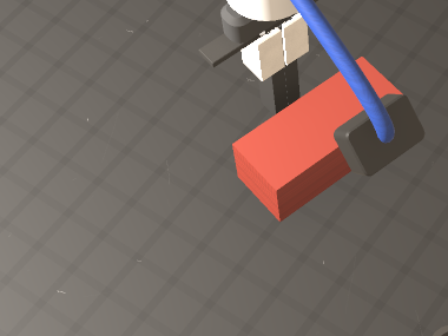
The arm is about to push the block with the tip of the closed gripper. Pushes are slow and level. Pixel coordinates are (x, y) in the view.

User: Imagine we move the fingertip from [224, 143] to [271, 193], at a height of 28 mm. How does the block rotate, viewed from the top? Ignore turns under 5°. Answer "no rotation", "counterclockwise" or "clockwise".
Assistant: counterclockwise
